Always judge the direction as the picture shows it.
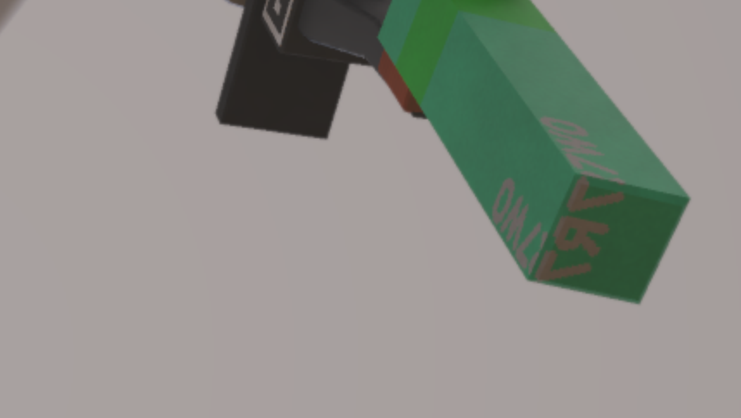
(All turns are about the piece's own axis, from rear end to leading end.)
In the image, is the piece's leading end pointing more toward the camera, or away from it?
Toward
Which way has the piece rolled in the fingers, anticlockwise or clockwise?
Clockwise
